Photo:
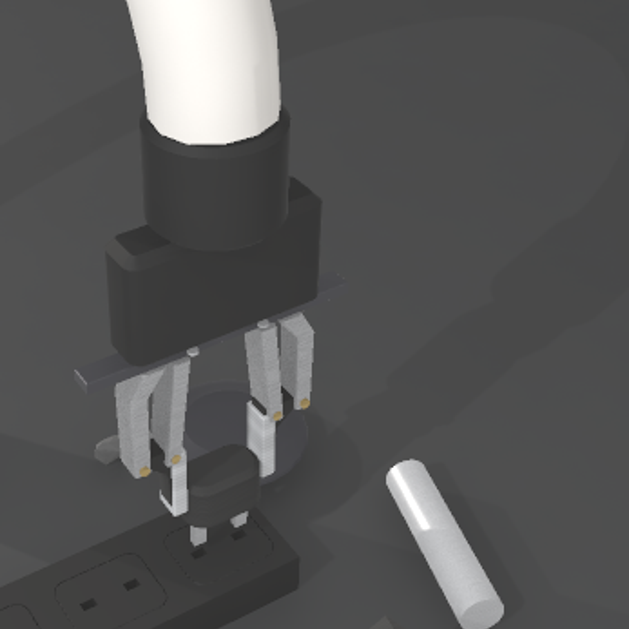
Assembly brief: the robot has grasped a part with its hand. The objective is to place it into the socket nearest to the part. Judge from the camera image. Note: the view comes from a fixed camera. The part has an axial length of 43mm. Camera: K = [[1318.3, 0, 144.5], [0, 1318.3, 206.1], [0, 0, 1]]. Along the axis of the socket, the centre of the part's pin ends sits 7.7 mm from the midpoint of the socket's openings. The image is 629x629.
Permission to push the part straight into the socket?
Yes. It's lined up and straight, so push it straight in.
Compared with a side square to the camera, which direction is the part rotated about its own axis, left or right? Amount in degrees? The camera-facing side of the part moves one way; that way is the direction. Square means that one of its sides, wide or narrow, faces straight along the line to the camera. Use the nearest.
32 degrees right
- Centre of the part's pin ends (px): (219, 532)
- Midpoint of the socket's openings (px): (218, 544)
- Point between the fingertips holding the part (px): (217, 485)
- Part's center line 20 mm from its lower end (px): (218, 501)
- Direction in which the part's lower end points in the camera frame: [0.04, 0.84, 0.55]
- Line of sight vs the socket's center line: 42 degrees
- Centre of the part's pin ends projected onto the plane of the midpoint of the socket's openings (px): (219, 543)
